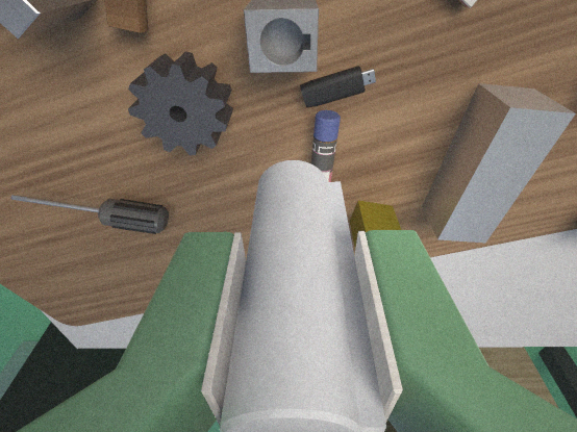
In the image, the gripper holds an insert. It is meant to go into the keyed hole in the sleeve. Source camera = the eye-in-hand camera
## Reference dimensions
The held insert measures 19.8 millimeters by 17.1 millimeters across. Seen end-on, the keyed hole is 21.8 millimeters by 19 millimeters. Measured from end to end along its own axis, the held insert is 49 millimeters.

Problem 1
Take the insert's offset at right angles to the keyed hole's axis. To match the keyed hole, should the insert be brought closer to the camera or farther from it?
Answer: Closer
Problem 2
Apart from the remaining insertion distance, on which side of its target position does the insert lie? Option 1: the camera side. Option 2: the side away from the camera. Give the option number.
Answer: 2
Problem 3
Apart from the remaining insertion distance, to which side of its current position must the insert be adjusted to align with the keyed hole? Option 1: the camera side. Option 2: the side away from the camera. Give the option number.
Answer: 1
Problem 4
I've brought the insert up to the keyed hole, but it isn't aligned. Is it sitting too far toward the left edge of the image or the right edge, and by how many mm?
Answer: The right edge, 6 mm
